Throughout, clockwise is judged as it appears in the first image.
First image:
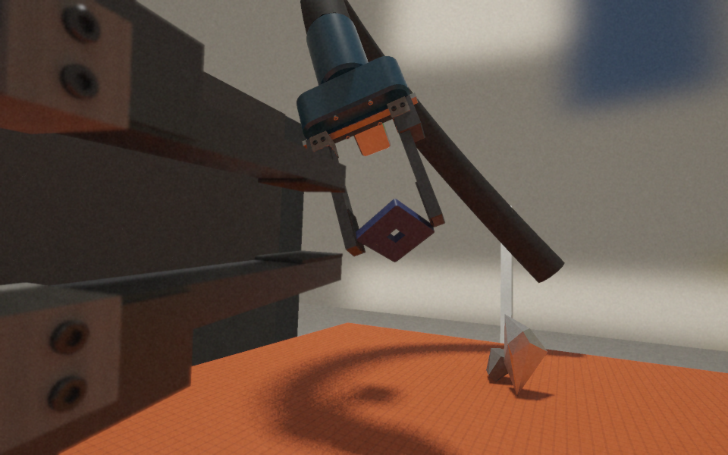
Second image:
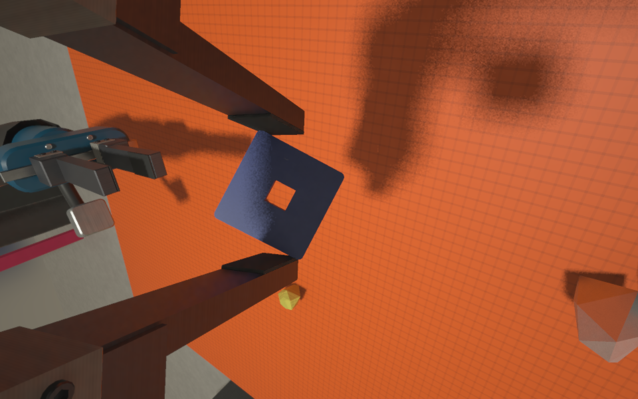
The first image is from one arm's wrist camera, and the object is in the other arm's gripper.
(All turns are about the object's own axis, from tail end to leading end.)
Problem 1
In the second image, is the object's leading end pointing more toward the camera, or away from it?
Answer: Away
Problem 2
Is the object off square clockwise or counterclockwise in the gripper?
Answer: Counterclockwise
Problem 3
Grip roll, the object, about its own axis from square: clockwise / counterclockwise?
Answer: Counterclockwise
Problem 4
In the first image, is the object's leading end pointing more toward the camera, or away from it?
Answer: Toward
